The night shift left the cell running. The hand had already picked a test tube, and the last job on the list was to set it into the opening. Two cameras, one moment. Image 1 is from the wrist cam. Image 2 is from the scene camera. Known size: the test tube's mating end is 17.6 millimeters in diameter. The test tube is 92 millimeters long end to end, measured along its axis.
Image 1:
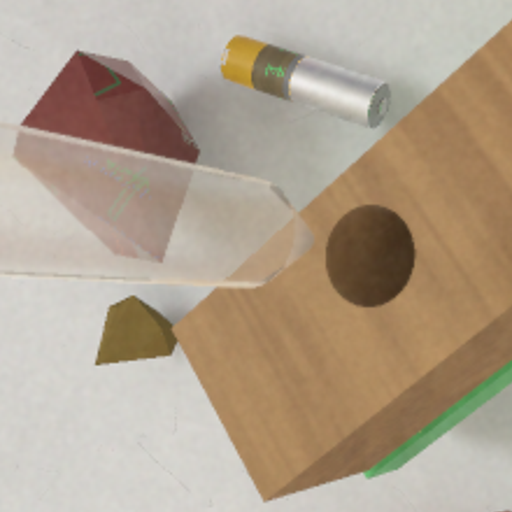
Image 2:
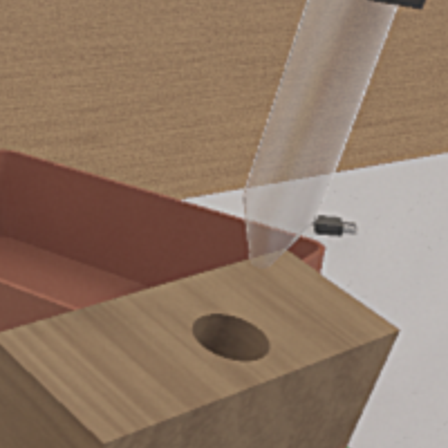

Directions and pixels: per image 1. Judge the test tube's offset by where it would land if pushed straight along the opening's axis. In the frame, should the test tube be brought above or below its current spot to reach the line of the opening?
Below
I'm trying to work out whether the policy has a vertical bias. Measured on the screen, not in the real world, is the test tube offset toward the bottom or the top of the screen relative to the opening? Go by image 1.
Top
